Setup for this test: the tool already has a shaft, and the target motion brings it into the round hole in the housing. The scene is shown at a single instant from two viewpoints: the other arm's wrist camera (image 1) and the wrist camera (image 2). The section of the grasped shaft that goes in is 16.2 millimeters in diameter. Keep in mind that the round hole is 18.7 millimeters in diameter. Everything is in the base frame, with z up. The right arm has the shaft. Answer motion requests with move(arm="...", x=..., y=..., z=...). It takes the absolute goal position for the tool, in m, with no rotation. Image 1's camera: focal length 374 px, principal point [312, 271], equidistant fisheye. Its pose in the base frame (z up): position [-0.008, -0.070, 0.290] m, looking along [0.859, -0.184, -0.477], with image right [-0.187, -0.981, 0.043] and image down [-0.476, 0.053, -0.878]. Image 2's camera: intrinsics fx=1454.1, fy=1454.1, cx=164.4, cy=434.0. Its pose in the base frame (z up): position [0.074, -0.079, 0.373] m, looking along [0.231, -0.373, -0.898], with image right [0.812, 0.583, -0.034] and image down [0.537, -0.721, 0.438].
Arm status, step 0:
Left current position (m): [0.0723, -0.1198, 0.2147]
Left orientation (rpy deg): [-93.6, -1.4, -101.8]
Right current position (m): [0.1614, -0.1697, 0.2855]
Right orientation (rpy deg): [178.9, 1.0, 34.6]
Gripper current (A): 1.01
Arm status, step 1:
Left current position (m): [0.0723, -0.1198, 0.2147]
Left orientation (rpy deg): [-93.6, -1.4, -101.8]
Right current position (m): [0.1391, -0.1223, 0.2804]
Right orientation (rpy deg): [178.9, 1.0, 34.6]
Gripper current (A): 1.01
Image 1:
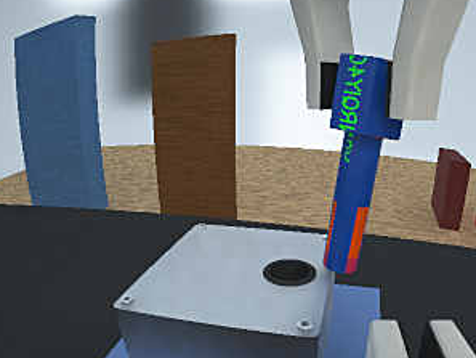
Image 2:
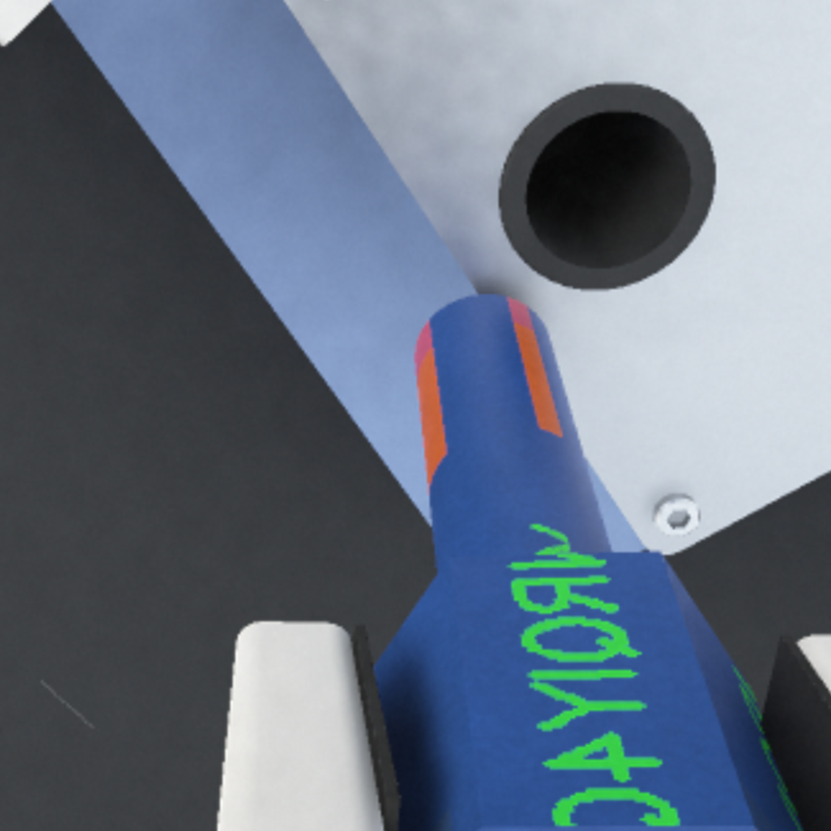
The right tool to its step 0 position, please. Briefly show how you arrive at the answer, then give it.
Now at [0.1391, -0.1223, 0.2804]
Move by [0.0223, -0.0474, 0.0051]
x: 0.1391 + 0.0223 = 0.1614
y: -0.1223 - 0.0474 = -0.1697
z: 0.2804 + 0.0051 = 0.2855
So: move(arm="right", x=0.1614, y=-0.1697, z=0.2855)
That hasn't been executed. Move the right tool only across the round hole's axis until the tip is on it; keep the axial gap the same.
move(arm="right", x=0.1375, y=-0.0986, z=0.2804)
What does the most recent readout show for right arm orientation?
[178.9, 1.0, 34.6]
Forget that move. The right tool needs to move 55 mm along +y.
move(arm="right", x=0.1391, y=-0.0673, z=0.2804)
